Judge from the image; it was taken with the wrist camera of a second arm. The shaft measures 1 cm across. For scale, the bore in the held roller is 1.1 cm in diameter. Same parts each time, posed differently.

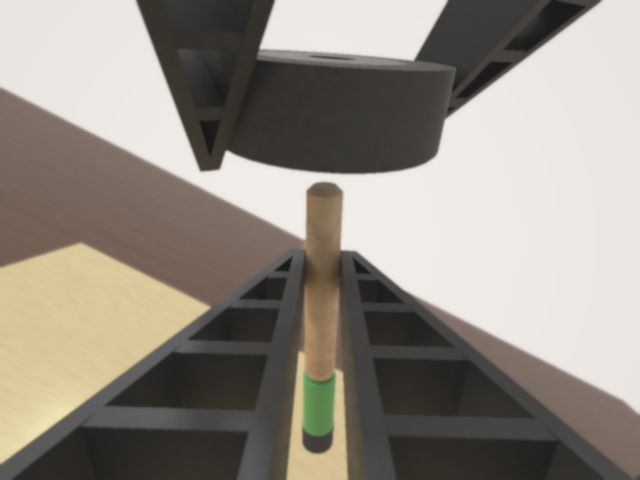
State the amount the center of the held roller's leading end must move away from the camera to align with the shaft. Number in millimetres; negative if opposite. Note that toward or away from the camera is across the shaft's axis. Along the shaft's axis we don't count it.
-0.2
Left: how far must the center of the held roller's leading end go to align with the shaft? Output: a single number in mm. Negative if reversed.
-0.1
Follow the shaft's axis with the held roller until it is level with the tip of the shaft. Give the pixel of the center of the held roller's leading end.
(324,184)

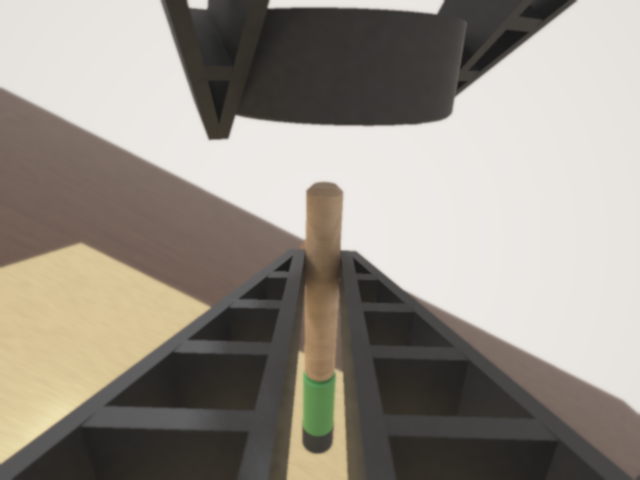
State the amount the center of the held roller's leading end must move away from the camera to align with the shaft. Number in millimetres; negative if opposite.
-1.7
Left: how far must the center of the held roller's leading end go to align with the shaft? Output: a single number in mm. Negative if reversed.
2.2
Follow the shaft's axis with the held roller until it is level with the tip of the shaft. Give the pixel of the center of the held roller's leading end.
(333,183)

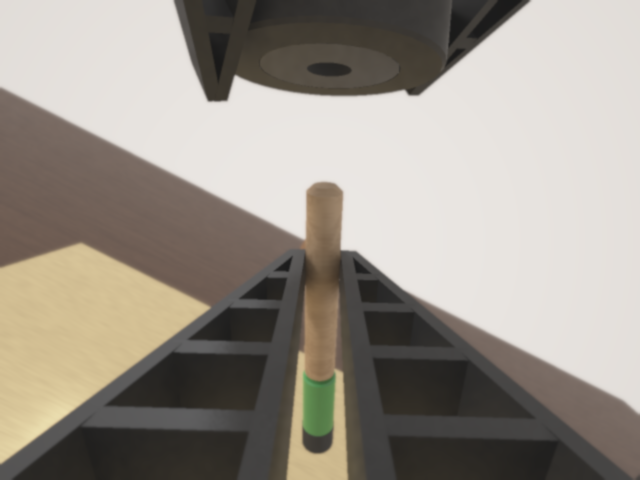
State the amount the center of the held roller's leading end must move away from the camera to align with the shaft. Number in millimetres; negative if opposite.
-5.0
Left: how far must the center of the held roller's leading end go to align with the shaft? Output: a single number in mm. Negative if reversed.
0.2
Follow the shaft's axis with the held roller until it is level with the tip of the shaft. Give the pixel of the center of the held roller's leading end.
(325,179)

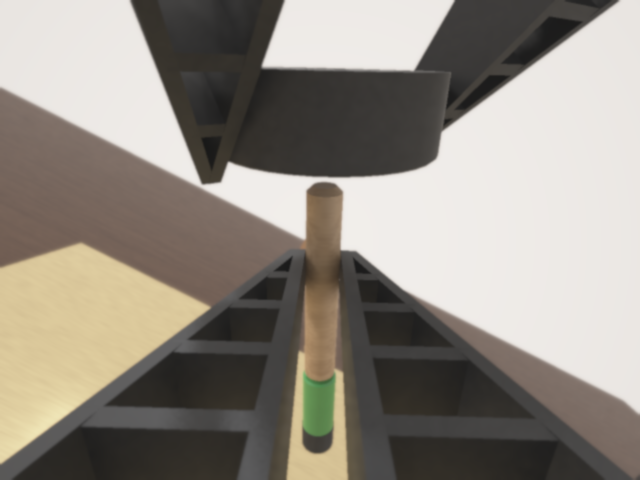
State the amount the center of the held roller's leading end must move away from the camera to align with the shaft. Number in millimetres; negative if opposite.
0.0
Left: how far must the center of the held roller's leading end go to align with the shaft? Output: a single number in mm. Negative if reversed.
0.0
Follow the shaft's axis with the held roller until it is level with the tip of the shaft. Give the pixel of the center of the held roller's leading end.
(325,185)

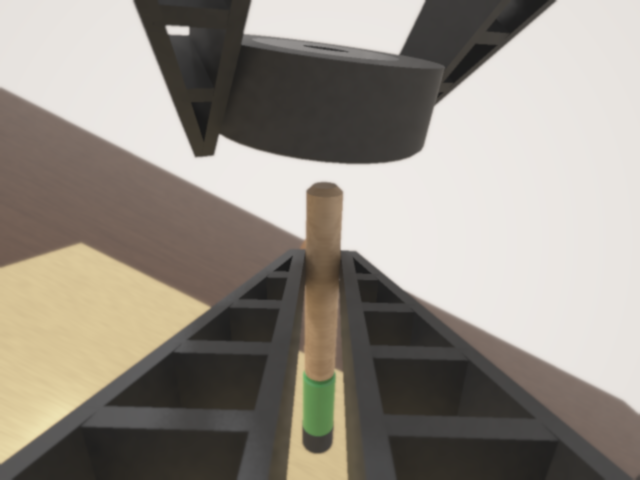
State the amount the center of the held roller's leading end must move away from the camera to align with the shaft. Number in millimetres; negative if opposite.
-3.9
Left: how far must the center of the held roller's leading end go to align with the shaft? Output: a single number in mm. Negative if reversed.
-2.5
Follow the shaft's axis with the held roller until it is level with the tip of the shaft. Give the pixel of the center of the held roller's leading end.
(315,180)

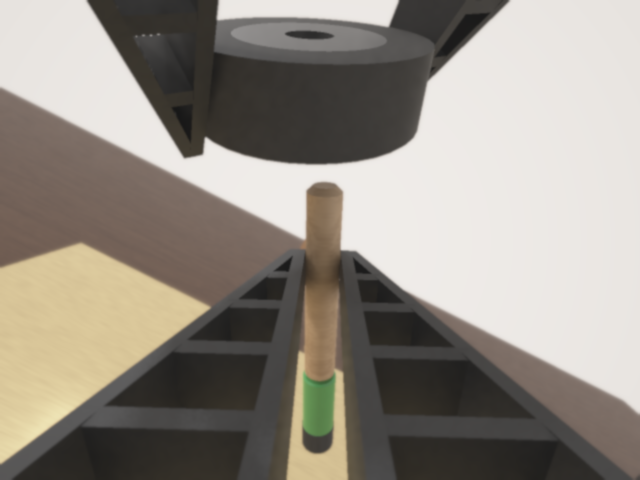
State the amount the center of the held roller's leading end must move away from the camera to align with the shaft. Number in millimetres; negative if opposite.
-2.7
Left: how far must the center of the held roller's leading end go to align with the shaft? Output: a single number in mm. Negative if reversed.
-4.9
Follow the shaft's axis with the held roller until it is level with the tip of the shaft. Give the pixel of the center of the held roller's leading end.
(306,181)

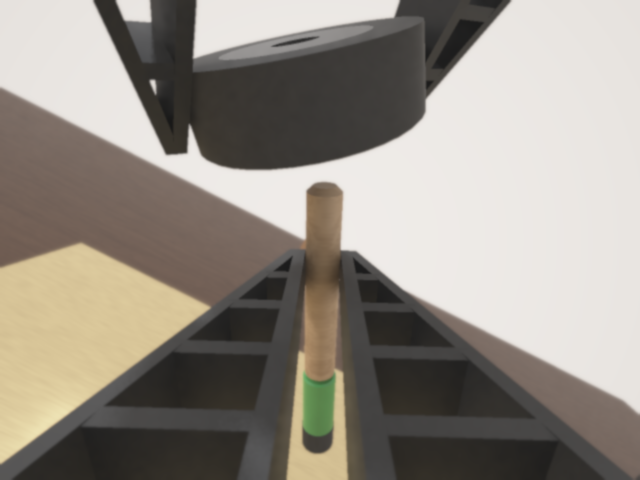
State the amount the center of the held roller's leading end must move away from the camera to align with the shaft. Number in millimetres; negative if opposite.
0.5
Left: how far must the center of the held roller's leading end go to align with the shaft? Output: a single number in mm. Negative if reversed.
-3.9
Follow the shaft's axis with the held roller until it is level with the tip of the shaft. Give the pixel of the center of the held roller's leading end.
(310,185)

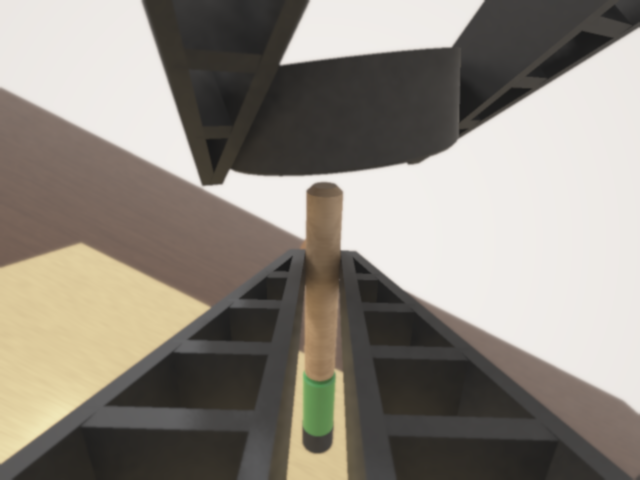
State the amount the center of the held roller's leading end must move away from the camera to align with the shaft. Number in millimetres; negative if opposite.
4.2
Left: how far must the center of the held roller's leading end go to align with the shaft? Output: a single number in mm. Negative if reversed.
3.0
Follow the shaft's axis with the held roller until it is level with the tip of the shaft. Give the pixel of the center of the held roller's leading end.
(336,190)
